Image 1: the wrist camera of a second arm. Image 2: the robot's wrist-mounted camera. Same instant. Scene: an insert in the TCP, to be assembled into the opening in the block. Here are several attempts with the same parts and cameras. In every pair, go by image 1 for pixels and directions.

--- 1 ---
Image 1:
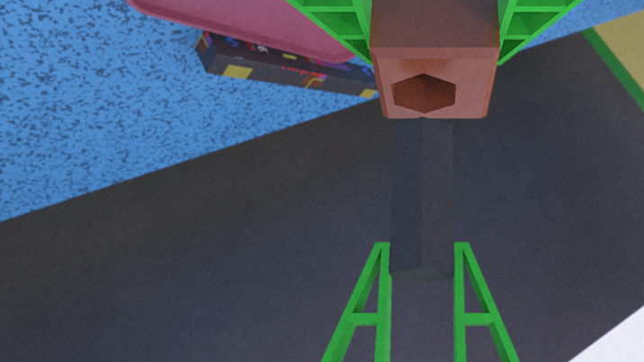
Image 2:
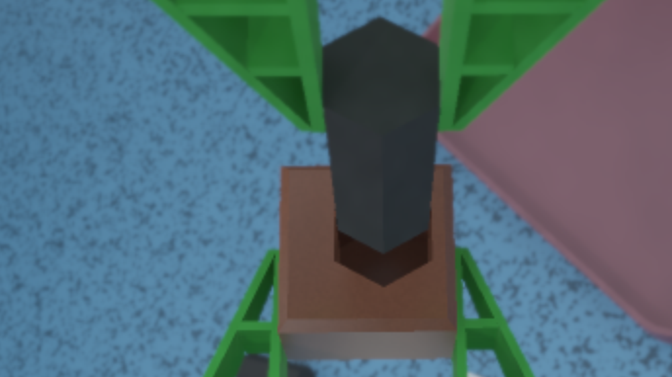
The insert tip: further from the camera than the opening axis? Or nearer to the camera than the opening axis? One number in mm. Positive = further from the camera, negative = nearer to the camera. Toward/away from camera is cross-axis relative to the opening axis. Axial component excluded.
0.0

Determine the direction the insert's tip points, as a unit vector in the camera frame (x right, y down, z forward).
[0.00, -0.93, 0.36]

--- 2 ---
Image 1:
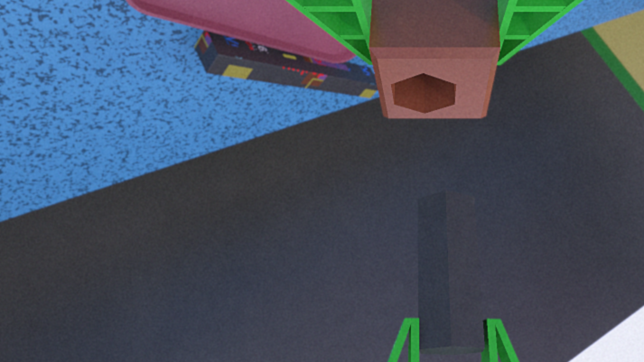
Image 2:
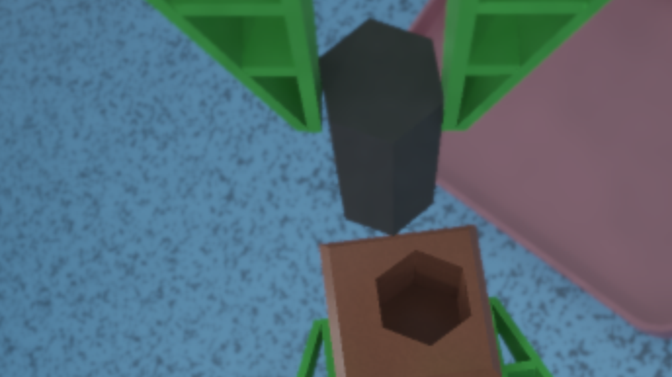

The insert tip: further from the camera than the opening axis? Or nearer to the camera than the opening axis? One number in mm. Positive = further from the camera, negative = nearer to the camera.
9.4

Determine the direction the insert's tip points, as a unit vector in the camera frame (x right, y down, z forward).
[-0.02, -0.89, 0.45]

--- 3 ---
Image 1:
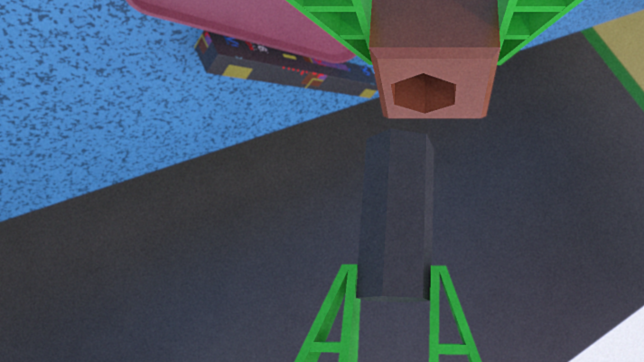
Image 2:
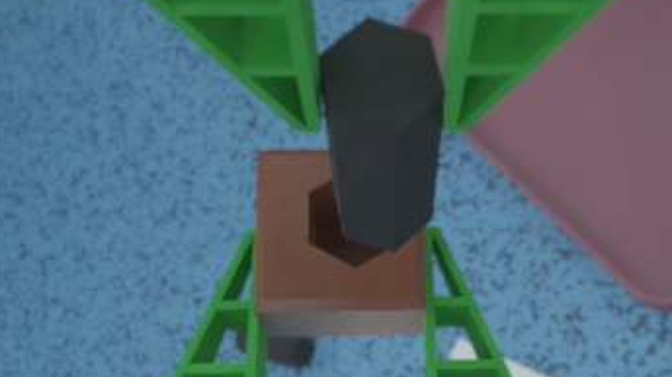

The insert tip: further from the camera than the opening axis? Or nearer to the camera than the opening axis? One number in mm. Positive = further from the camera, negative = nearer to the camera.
-4.9

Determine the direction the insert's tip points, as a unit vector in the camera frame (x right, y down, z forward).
[0.02, -0.95, 0.32]
